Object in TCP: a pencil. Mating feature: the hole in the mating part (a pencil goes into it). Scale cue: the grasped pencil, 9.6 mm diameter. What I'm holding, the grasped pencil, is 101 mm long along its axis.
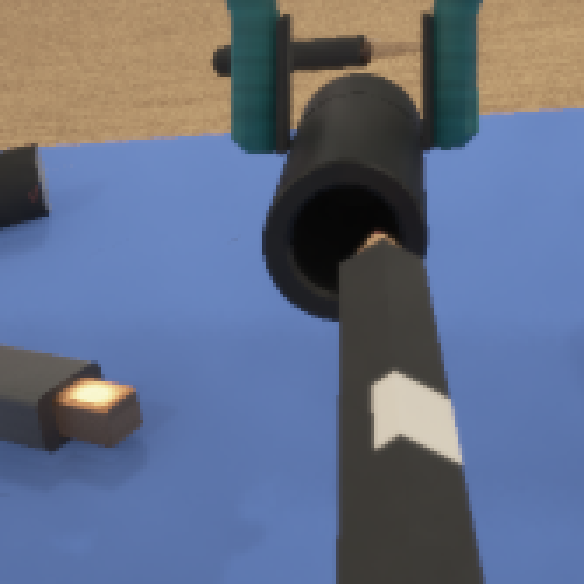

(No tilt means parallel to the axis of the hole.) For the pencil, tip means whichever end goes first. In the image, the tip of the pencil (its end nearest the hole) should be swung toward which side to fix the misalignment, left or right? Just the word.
right
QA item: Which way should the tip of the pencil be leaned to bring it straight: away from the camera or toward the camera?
The tip should be leaned 2° toward the camera.
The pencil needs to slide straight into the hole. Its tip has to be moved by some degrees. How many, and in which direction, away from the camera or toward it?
2 degrees, toward the camera.
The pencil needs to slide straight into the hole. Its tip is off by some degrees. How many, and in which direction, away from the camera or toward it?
2 degrees, away from the camera.
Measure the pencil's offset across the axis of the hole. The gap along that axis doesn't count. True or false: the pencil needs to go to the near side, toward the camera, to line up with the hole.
False
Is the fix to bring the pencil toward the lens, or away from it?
Away from the lens, 2 mm.
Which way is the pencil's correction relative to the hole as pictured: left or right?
Left
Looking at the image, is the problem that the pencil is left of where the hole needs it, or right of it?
It's right of it.
